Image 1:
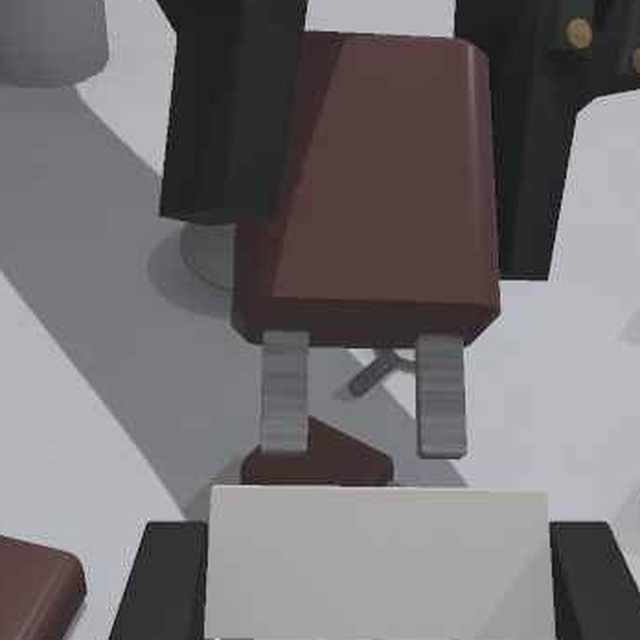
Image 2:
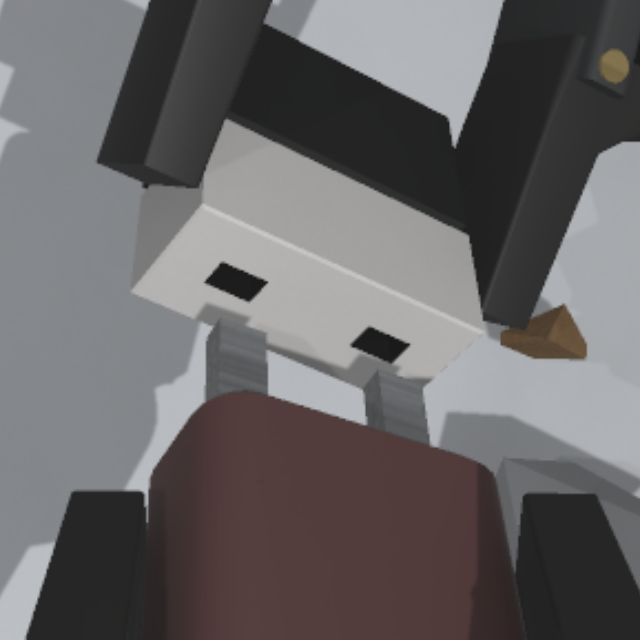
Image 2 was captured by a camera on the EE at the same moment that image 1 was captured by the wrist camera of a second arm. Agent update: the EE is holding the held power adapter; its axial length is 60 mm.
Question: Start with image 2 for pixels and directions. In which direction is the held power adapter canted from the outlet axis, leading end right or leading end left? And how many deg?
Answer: Left, 1 degree

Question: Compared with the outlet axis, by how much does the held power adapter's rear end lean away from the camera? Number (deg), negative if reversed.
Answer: -1

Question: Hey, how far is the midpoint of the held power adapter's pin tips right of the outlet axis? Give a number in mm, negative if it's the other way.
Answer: +0.6

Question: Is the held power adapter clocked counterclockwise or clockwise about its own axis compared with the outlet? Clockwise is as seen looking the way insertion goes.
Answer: Counterclockwise

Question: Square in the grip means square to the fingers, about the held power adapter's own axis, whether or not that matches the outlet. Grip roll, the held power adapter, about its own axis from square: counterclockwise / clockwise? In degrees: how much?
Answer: Clockwise, 26 degrees

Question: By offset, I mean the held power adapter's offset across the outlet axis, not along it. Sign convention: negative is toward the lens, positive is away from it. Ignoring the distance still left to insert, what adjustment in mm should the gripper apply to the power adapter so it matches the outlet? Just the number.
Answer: -2.2

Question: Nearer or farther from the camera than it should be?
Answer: farther
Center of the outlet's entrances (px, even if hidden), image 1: (376, 494)
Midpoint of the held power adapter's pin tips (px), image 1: (363, 456)
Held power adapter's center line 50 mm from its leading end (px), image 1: (361, 123)
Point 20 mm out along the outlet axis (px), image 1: (375, 348)
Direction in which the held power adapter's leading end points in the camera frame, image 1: [-0.01, 0.94, -0.34]
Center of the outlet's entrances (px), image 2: (309, 314)
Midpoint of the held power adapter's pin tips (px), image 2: (315, 357)
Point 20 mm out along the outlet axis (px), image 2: (313, 444)
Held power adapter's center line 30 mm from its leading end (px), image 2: (329, 571)
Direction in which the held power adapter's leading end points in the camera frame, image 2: [0.00, -0.61, 0.79]
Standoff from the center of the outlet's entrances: 5.2 mm
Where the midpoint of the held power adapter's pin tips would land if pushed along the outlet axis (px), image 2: (314, 326)
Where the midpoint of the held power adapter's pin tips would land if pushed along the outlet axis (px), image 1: (363, 495)

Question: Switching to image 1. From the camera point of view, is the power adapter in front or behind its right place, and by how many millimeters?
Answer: Behind, 1.5 mm
